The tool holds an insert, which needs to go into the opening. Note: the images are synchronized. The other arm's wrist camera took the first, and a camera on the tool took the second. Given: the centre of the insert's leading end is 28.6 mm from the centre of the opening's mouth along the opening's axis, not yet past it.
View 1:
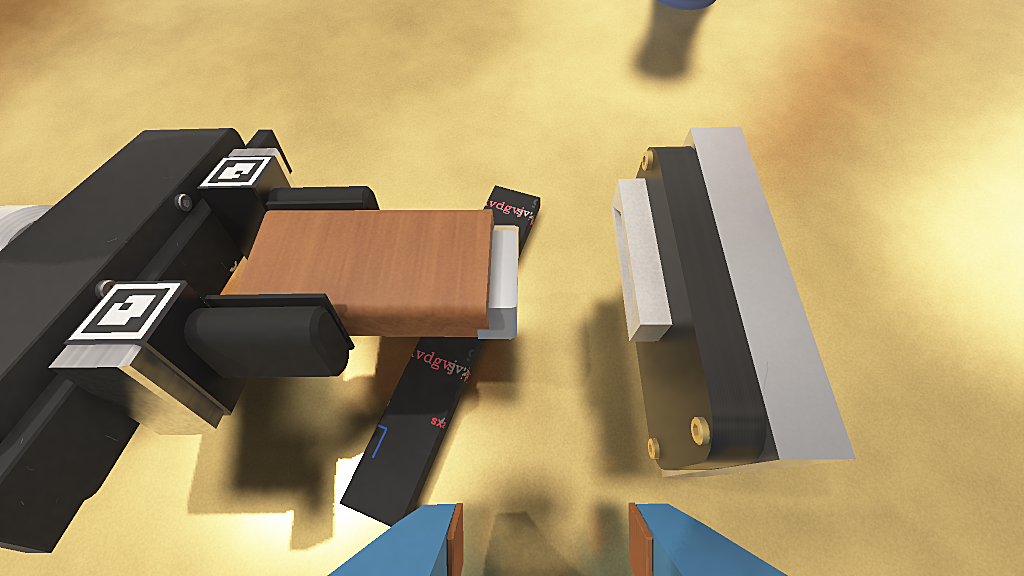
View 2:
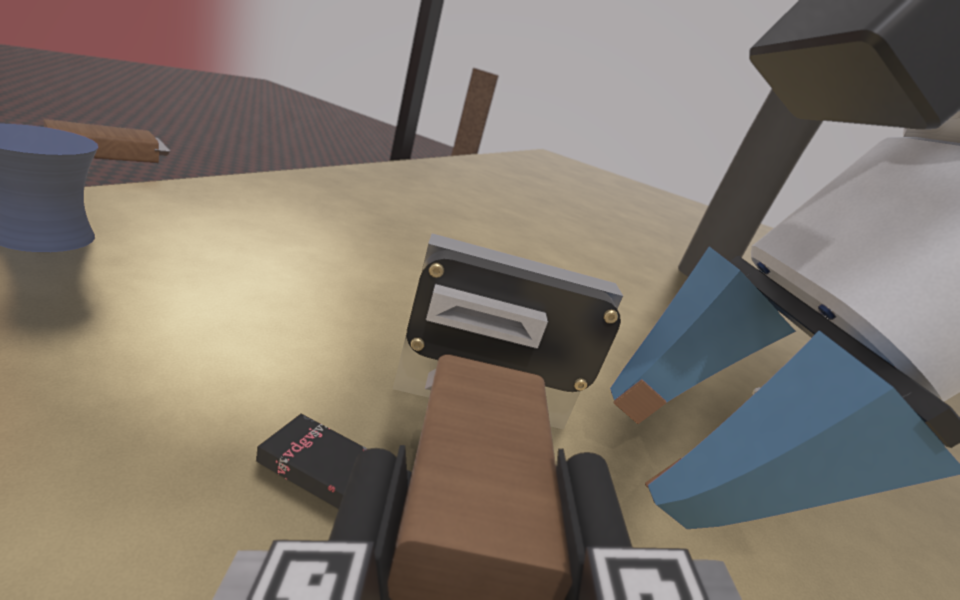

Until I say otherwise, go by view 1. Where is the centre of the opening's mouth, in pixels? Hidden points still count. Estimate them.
(623, 257)

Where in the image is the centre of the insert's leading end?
(517, 272)

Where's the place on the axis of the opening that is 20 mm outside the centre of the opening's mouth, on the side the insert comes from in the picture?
(549, 258)

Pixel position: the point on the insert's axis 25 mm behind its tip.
(428, 272)

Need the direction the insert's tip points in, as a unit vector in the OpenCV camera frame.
[1.00, 0.00, -0.04]

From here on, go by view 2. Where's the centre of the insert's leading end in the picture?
(487, 375)

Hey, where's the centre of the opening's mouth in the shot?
(486, 320)

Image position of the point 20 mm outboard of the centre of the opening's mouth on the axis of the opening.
(486, 348)

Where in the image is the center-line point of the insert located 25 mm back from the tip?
(484, 426)

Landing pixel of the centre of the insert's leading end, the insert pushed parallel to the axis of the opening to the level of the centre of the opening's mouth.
(487, 332)

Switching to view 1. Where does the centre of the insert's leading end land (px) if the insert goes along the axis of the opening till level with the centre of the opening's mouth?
(620, 271)

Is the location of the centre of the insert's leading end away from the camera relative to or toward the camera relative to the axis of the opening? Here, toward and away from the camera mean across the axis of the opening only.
Away

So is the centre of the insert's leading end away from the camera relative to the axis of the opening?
Yes

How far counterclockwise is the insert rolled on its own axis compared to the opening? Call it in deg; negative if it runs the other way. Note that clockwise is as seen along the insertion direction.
2

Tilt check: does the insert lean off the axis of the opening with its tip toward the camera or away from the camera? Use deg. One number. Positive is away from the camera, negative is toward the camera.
-1
